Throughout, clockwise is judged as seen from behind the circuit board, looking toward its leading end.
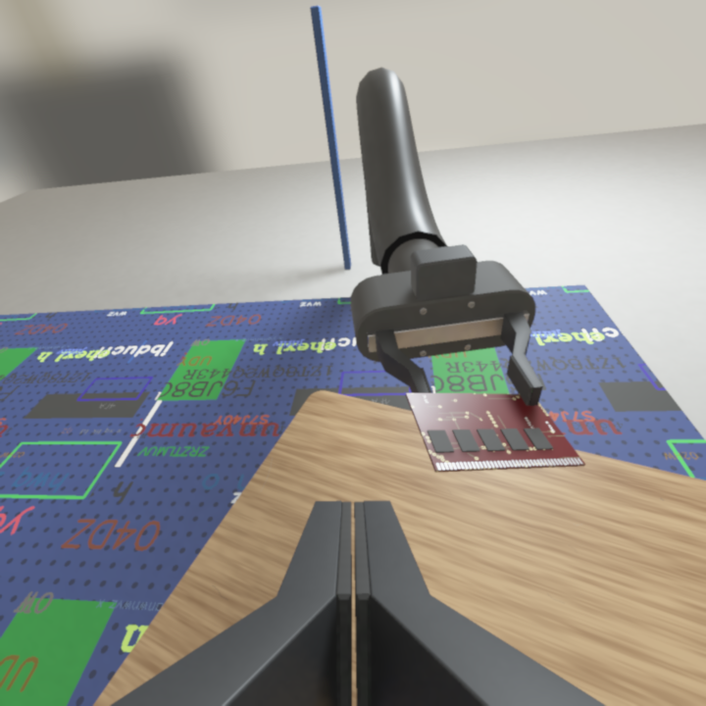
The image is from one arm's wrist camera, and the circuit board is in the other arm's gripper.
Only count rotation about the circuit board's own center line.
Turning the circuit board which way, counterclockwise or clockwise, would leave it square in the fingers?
clockwise

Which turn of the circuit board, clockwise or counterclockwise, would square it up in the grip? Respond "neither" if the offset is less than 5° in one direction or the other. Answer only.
clockwise
